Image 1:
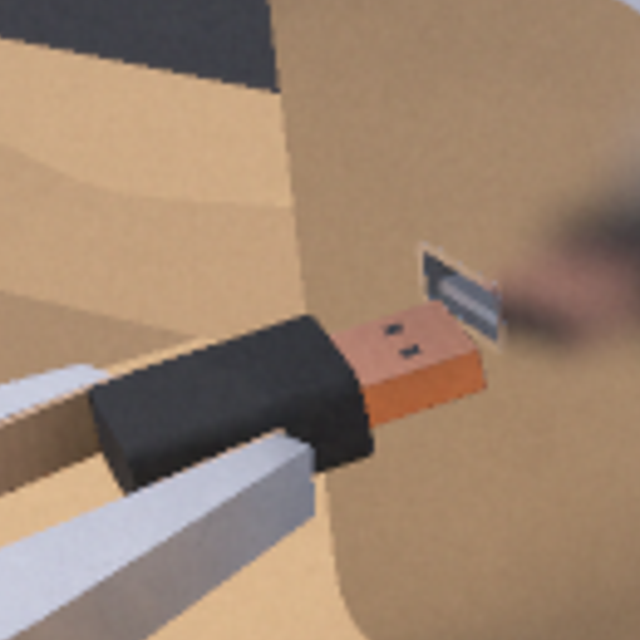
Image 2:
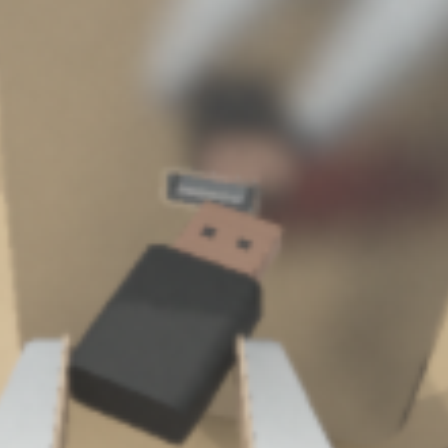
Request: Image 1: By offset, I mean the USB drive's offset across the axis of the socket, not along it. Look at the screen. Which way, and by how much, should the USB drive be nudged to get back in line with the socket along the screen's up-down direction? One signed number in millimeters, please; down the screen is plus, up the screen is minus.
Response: -4.2 mm
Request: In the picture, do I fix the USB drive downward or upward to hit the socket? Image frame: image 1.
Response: Fix it upward in the picture.
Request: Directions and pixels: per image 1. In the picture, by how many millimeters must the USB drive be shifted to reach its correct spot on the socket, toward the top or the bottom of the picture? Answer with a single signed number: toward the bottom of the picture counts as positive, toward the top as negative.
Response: -4.2 mm
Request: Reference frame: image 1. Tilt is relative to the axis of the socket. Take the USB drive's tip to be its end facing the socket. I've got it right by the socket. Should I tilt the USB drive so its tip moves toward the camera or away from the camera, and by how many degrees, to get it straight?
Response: Tip away from the camera, 15°
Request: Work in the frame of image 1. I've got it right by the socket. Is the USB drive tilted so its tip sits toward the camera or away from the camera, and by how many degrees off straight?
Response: Tip toward the camera, 15°
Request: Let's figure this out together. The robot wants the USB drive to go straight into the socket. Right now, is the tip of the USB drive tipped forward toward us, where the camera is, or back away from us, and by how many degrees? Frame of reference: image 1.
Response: Forward toward us, 15 degrees.
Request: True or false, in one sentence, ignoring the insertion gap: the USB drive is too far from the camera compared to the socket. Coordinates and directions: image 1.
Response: False, it is not too far from the camera.
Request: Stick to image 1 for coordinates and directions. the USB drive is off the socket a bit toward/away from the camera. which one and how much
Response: toward, 4.0 mm
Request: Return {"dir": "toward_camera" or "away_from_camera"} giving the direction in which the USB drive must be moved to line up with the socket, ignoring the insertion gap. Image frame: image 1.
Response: {"dir": "away_from_camera"}
